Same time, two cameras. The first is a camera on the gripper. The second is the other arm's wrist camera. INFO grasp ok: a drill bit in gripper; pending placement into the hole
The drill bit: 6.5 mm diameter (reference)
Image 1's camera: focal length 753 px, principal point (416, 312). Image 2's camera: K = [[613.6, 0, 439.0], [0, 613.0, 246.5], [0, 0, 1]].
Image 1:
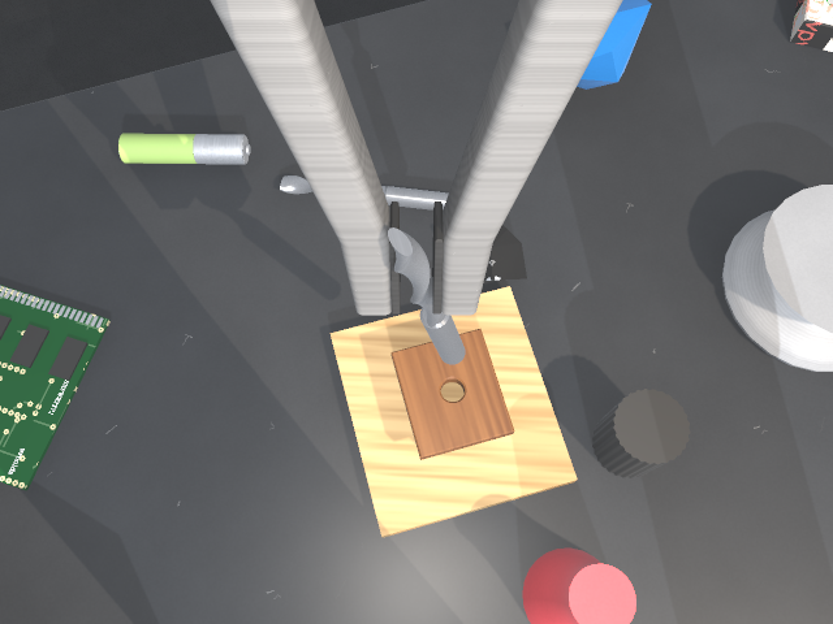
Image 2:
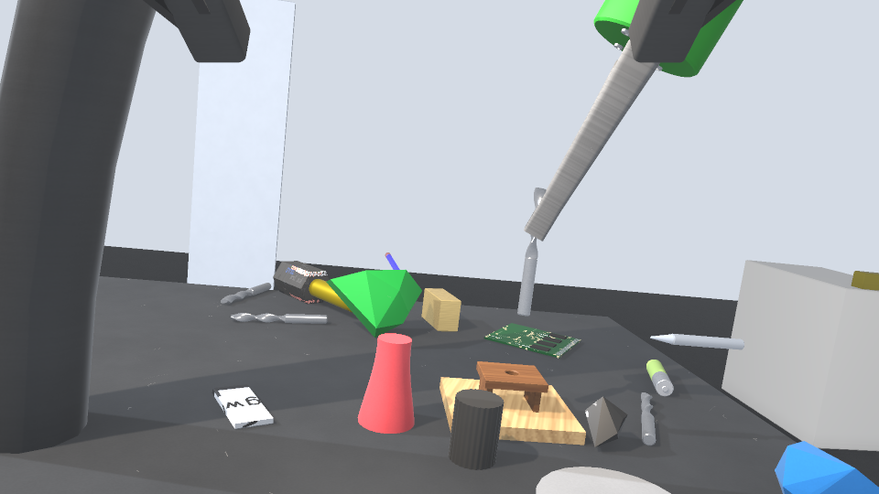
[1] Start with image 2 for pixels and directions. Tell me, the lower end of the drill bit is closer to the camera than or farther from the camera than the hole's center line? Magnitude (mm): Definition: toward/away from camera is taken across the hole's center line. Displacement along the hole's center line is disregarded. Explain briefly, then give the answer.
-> Image 2: leading end at (523, 315), hole at (512, 372)
Image 1: leading end at (452, 353), hole at (452, 389)
Let g be the gap along the axis, d the offset away from image 2's camera, and s the offset to the right in image 2
s ≈ 1.7 mm
In image 2 it looks 29.9 mm out along the axis: 0.95 g + 0.32 d = 29.9
In image 1 it looks -1.5 mm across the axis (right is positive): -0.98 d - 0.19 s = -1.5
Solving: g = 31.1 mm, d = 1.2 mm
=> farther, 1.2 mm
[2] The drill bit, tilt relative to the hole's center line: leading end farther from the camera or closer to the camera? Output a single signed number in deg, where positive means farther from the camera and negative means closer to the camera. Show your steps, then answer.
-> If it were straight, the drill bit would be seen about 77° from end-on
It's seen about 87° from end-on
Its upper end leans 87 - 77 = 10° farther from the camera, so its leading end points closer to the camera
=> -10
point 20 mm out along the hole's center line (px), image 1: (455, 371)
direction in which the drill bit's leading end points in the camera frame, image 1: [0.18, 0.34, 0.92]
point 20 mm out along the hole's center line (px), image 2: (517, 336)
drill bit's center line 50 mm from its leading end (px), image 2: (536, 220)
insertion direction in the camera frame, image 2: [-0.11, 0.98, 0.14]
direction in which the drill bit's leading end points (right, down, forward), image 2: [-0.14, 0.99, -0.03]
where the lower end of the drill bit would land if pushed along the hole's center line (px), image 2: (515, 372)
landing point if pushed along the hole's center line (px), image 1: (448, 384)
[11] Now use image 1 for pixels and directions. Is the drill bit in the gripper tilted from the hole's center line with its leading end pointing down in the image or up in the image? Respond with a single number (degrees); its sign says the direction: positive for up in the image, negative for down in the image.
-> 0
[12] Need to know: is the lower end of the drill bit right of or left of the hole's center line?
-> left
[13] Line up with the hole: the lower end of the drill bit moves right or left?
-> right
